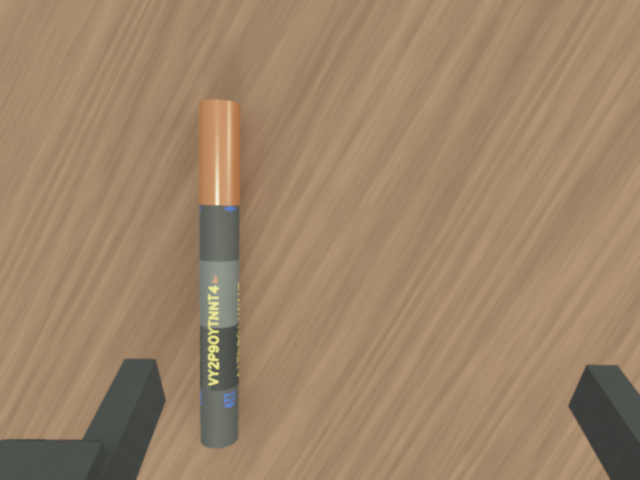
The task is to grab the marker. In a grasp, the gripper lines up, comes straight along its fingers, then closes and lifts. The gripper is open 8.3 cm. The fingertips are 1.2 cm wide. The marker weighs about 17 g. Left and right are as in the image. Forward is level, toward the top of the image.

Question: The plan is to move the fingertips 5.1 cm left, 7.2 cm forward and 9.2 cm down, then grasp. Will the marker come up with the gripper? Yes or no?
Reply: Yes

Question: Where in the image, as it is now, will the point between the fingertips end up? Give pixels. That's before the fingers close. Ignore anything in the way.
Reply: (217, 106)

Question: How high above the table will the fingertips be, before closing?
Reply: 0.9 cm
